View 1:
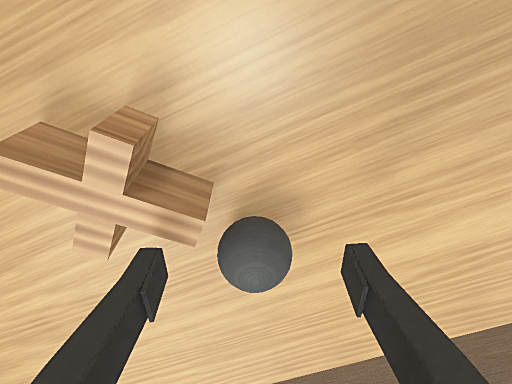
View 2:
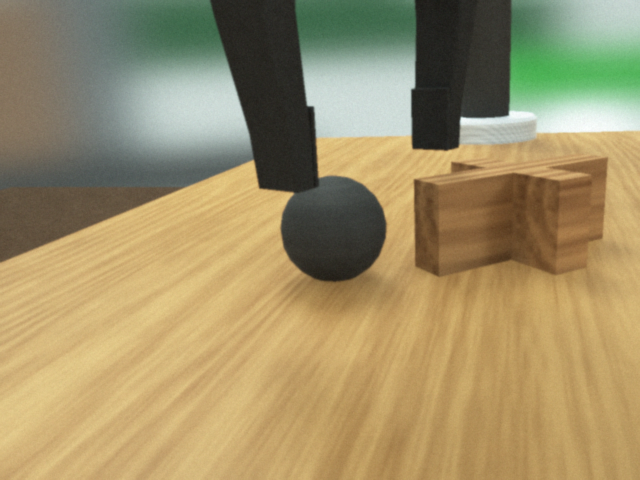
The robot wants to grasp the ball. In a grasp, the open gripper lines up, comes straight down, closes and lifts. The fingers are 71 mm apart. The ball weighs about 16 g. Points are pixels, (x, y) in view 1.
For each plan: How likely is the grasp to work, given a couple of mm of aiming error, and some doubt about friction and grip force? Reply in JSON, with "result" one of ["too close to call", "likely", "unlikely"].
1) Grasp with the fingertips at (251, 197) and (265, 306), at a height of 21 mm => {"result": "likely"}
